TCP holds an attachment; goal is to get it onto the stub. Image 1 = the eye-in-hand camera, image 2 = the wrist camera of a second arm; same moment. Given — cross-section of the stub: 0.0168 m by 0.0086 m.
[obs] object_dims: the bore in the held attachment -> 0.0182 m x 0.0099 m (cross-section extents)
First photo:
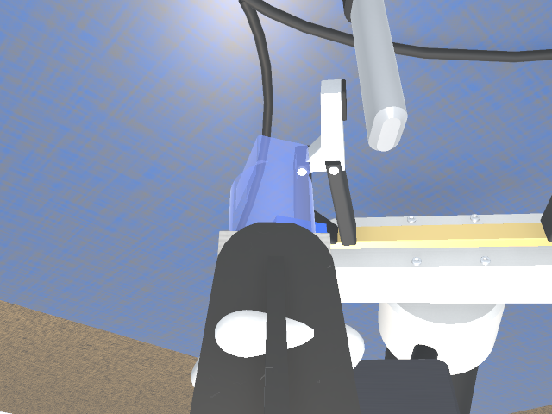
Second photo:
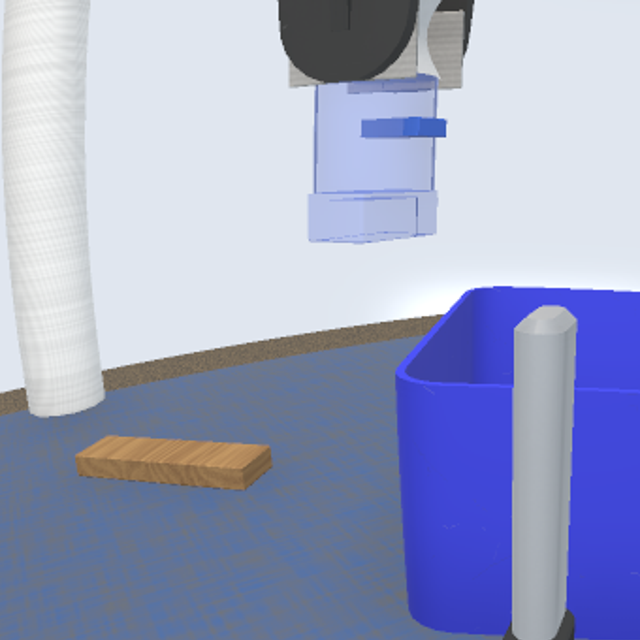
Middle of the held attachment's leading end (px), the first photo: (270, 167)
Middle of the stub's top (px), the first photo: (388, 135)
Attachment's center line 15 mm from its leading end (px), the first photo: (271, 216)
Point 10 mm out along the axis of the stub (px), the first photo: (393, 164)
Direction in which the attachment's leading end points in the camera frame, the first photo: [-0.01, -0.80, 0.60]
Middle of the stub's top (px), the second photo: (547, 312)
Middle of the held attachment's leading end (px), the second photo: (374, 237)
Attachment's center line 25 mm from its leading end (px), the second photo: (376, 94)
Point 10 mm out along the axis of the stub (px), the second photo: (548, 252)
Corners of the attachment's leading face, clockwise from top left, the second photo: (305, 241), (384, 231), (438, 234), (361, 243)
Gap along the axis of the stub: 11.9 mm
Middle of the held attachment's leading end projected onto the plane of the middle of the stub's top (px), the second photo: (375, 303)
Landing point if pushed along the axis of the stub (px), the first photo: (270, 132)
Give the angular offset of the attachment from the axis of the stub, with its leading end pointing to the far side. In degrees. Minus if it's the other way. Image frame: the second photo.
-1
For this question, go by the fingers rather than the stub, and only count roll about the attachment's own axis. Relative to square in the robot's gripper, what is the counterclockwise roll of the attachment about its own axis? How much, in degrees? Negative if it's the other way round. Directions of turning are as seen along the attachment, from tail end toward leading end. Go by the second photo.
-15
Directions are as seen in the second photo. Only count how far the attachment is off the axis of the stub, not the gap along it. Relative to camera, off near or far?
Far
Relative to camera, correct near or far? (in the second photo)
Near
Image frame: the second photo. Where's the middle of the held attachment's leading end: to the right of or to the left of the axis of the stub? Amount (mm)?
Left, 29.4 mm
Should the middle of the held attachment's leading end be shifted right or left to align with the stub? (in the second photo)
Right
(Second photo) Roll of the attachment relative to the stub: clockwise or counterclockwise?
Clockwise
